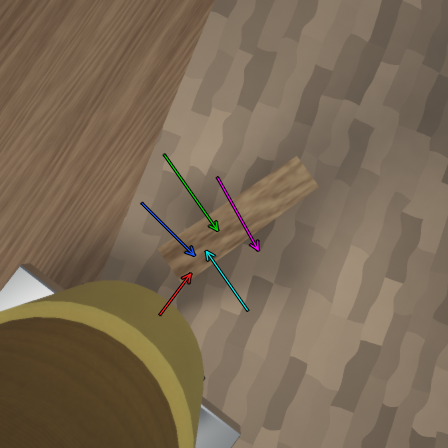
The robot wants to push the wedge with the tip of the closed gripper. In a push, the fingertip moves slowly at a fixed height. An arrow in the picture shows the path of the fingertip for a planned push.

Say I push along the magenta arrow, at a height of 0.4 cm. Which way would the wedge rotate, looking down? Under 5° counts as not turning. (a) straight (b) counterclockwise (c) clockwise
c
